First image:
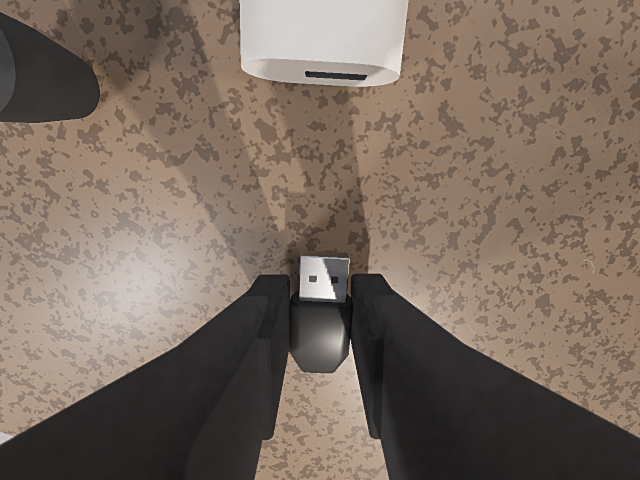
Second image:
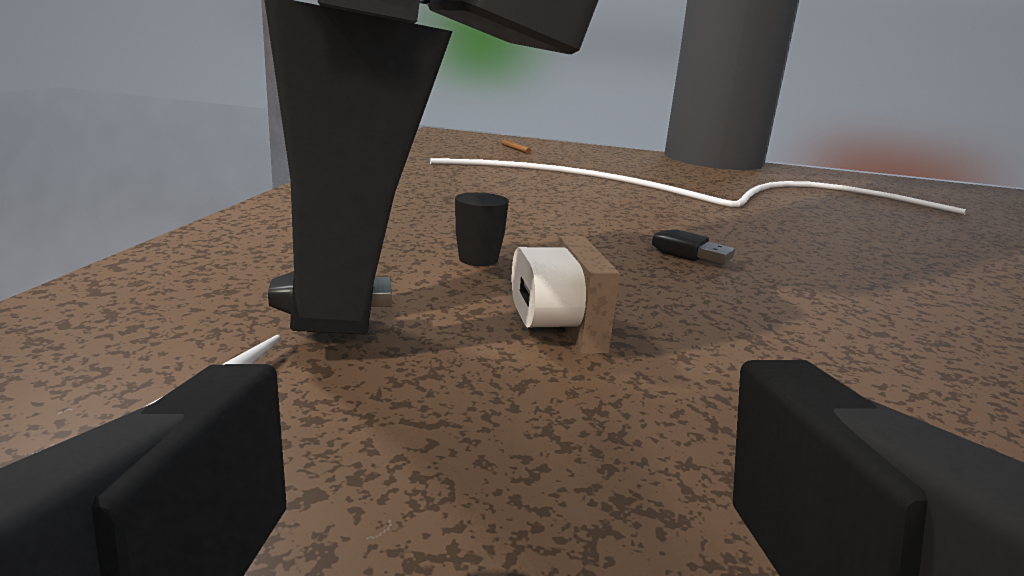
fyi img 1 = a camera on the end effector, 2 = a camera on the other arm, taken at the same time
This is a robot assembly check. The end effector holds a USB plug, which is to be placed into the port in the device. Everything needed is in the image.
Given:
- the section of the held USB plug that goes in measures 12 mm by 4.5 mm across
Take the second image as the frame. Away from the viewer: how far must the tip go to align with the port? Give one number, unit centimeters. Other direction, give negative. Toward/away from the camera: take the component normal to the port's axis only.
0.02
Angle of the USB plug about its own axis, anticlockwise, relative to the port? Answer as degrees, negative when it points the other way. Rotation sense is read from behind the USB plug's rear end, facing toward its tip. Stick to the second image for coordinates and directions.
0.0
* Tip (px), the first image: [324, 254]
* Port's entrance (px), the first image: [335, 76]
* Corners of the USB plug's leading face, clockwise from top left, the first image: [301, 250], [348, 252], [350, 258], [299, 256]
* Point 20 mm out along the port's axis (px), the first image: [329, 174]
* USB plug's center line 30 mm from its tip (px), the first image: [318, 357]
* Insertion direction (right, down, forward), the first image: [0.05, -0.96, -0.29]
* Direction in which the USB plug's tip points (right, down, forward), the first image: [0.05, -0.96, -0.29]
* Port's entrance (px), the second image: [524, 291]
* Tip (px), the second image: [391, 291]
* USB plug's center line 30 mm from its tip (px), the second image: [281, 292]
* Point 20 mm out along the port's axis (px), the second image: [458, 291]
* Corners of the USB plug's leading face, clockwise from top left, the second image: [390, 276], [392, 292], [392, 307], [390, 290]
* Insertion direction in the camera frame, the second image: [0.98, -0.01, 0.21]
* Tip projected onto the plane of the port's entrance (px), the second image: [524, 290]
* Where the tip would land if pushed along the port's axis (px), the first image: [336, 75]
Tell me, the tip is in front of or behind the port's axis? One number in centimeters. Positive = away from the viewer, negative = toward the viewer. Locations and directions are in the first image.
-0.03
